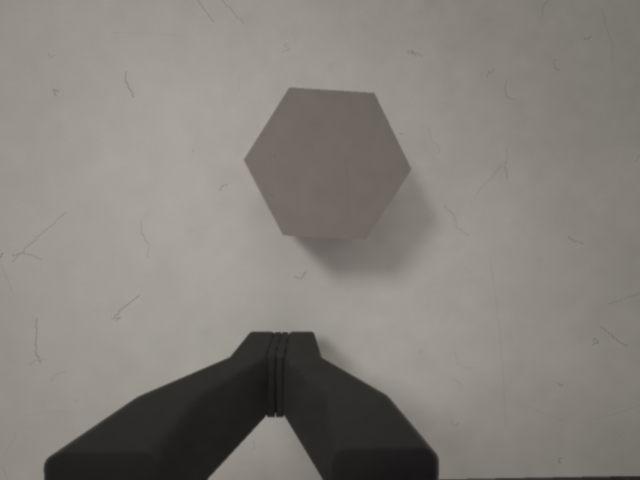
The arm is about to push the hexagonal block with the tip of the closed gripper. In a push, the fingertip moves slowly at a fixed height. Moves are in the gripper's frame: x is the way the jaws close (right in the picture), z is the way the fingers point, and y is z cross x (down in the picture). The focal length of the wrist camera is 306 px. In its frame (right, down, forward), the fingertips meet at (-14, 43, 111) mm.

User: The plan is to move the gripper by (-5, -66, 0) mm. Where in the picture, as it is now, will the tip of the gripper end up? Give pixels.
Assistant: (269, 174)

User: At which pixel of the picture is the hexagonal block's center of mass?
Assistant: (326, 171)

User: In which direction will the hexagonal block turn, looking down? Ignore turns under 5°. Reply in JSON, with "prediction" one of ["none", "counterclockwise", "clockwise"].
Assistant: {"prediction": "clockwise"}
